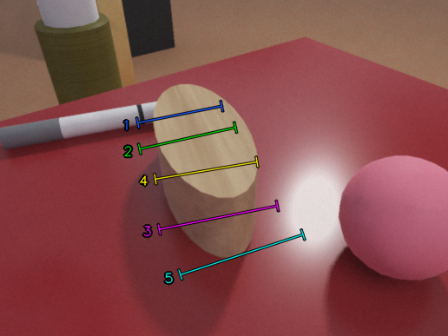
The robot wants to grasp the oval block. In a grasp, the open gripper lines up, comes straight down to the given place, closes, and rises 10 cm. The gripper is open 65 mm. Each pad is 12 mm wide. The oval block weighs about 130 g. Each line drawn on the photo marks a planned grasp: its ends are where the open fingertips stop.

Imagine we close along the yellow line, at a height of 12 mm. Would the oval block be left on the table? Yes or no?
No
